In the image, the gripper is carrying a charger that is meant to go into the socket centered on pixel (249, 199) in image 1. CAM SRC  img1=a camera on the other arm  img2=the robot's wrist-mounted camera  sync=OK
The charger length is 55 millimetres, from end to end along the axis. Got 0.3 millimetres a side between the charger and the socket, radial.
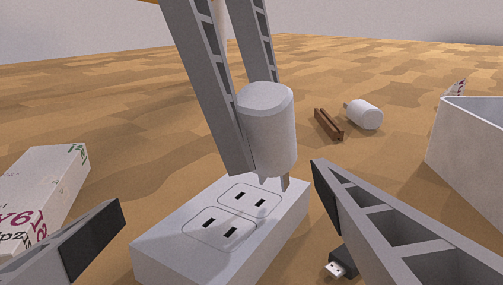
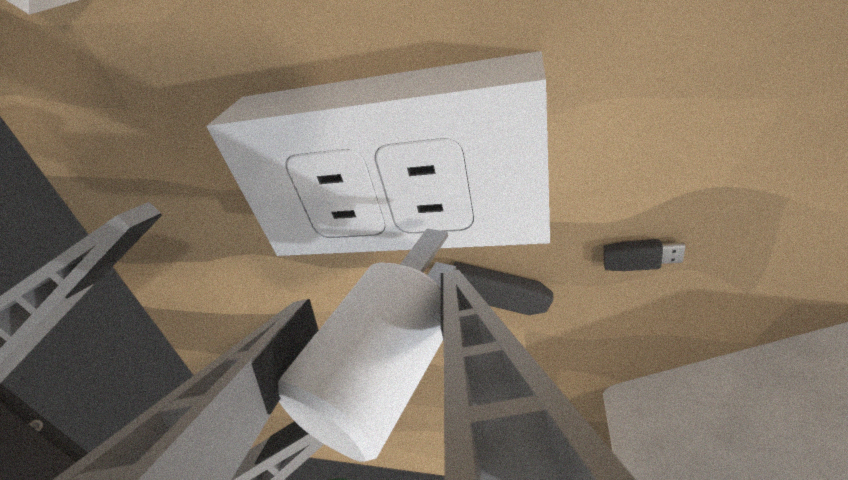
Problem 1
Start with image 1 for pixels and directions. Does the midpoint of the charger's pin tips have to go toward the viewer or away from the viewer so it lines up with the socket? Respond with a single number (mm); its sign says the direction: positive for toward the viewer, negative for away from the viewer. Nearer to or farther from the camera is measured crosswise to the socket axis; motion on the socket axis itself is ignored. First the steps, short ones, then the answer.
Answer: Image 1: tip at (274, 184), socket at (249, 199)
Image 2: tip at (442, 248), socket at (425, 190)
Let g be the gap along the axis, d the offset away from image 1's camera, and s the offset to the right in image 1
s ≈ 12.9 mm
In image 1 it looks 7.4 mm out along the axis: 0.83 g + 0.56 d - 0.03 s = 7.4
In image 2 it looks 14.2 mm out along the axis: 0.57 g - 0.66 d + 0.49 s = 14.2
Solving: g = 11.0 mm, d = -2.4 mm
=> -2.4

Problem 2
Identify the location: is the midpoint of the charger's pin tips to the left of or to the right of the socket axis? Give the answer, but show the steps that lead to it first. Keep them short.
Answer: Tip at (274, 184), socket at (249, 199)
Gap along the axis ≈ 11.0 mm
Pushed straight in, it lands at (273, 202)
Its miss has a component of 24.3 px to the right
Scale that way ≈ 1.88 px/mm
Offset = 24.3 / 1.88 = 12.9 mm
=> right

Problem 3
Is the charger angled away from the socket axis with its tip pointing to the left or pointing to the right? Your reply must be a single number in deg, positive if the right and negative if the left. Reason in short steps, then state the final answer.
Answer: Tip at (274, 184)
50 mm back along its center line: (262, 104)
If it were straight, that would be at (278, 88)
The difference has a component of 16.2 px to the left
At about 2.34 px/mm, that's 16.2 / 2.34 = 6.9 mm
Its back end leans asin(6.9 / 50) = 8° that way, so its tip points to the right
=> +8

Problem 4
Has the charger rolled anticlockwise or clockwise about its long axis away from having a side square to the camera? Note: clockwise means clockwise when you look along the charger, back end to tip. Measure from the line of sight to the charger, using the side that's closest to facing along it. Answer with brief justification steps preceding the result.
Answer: Across its tip, its midline runs from (262, 180) to (287, 188)
Square to the camera, that would run from (261, 186) to (288, 182)
So it's rolled about 33° clockwise
=> clockwise

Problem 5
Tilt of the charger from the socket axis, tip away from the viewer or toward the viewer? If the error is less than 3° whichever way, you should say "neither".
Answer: away

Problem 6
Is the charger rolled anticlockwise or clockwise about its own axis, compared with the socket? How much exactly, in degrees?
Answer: 1° anticlockwise
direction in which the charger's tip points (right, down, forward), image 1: [0.15, 0.74, 0.65]
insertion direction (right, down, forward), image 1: [0.00, 0.91, 0.40]
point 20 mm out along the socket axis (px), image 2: (413, 235)
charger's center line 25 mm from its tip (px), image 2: (396, 316)
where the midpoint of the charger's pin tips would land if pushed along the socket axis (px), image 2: (447, 224)

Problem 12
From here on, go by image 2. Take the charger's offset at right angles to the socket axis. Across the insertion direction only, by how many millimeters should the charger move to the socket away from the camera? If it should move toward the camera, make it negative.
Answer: -10.2 mm

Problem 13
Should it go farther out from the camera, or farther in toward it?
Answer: Farther in toward the camera, 10.2 mm.
